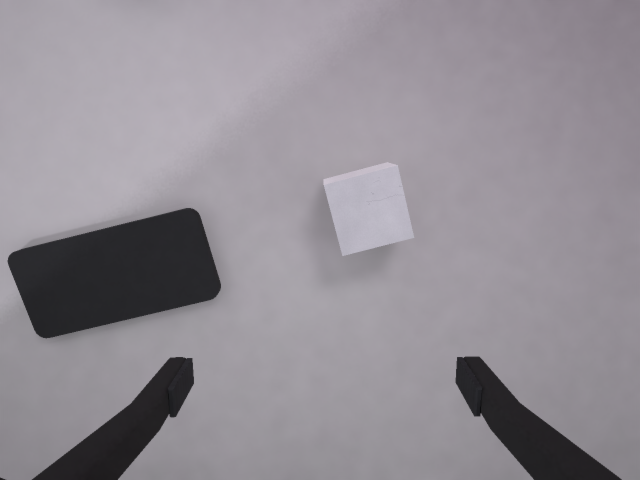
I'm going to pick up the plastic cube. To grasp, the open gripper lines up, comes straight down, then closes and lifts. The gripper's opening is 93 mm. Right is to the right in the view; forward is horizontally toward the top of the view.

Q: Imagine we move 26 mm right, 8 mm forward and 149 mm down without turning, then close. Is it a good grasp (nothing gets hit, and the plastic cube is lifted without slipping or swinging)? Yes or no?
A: No

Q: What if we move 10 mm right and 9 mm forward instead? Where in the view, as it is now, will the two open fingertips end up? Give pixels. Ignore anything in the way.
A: (221, 345) and (487, 344)

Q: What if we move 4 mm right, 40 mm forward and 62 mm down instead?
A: (233, 228) and (431, 227)

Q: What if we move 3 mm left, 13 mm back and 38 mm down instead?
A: (211, 356) and (421, 355)

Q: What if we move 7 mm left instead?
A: (172, 371) and (434, 370)

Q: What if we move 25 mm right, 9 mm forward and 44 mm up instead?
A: (240, 421) and (604, 421)

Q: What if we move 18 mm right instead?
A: (243, 370) and (505, 369)

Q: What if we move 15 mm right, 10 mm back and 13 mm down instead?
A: (243, 376) and (483, 376)
